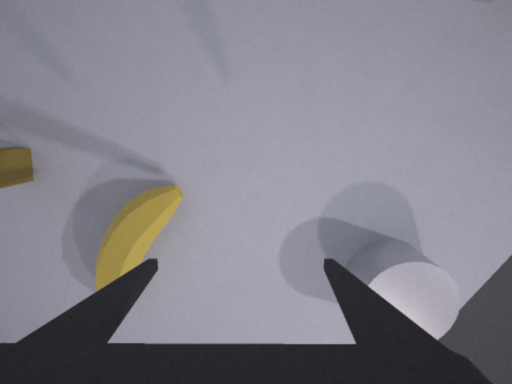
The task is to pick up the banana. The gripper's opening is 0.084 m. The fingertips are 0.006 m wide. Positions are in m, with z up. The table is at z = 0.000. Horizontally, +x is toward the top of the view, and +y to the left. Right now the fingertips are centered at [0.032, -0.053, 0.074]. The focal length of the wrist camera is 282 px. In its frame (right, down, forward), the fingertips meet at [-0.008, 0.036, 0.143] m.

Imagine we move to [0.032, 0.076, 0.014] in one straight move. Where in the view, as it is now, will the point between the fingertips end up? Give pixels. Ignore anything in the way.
[67, 223]

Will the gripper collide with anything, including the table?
Yes.

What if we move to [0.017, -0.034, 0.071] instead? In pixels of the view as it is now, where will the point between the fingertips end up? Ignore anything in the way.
[206, 285]

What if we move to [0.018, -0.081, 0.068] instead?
[293, 280]
